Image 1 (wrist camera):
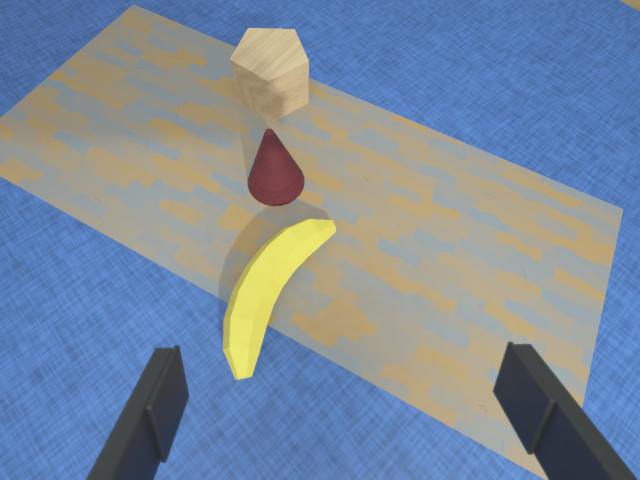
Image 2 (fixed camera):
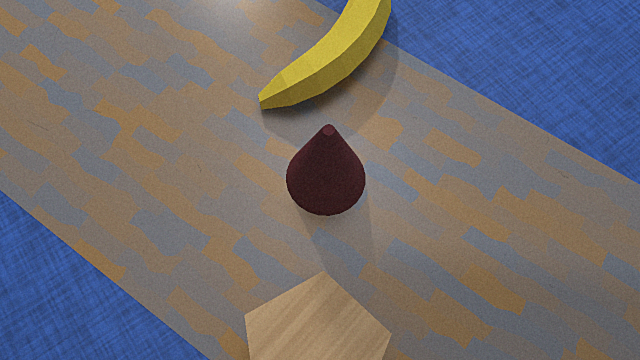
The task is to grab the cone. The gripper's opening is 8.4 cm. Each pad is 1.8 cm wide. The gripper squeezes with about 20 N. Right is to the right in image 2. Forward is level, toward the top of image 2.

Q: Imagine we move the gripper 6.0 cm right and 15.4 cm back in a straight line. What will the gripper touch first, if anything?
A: Nothing
